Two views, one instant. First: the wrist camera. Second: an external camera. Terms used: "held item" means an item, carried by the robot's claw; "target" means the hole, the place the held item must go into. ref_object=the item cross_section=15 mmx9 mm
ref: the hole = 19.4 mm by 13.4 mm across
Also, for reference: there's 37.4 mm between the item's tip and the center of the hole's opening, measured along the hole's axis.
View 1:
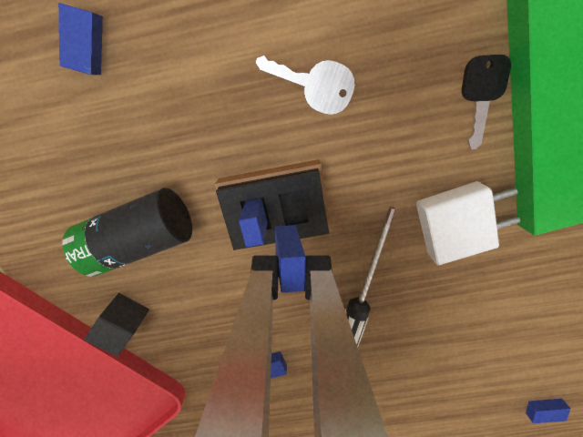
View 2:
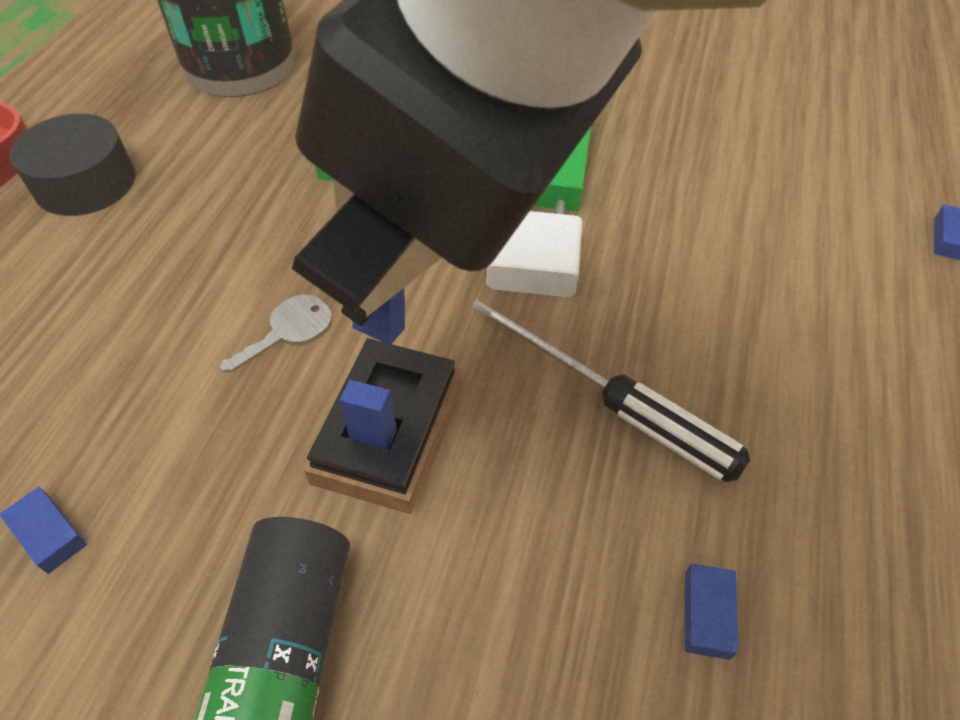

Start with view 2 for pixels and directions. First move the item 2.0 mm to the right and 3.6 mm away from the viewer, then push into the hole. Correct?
Not yet. Swing the item's rear end 5° to the left and 5° toward the viewer, pivoting on its leading end. Roll it 11° anticlockwise, as seen from its rear end. Then make that move, and push it straight in.
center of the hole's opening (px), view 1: (294, 208)
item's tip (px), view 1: (285, 240)
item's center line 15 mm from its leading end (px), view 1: (289, 258)
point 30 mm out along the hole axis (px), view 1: (294, 232)
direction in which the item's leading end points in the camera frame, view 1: [-0.12, -0.40, 0.91]
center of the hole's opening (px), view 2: (393, 381)
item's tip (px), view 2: (379, 329)
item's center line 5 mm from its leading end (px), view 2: (378, 318)
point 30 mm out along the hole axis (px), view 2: (385, 333)
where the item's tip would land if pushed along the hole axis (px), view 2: (389, 390)
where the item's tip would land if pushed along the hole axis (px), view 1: (286, 209)

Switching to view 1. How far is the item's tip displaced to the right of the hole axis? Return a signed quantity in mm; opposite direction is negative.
-4.0

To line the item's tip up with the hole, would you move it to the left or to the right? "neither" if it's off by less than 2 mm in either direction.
right

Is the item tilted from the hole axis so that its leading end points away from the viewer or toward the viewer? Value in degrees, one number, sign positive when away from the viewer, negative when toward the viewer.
0
